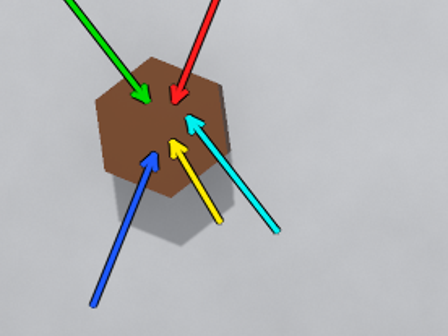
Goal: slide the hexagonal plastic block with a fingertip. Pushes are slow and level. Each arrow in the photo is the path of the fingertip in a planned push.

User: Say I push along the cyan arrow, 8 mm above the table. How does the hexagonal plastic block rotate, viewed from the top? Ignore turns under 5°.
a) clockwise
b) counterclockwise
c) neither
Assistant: b
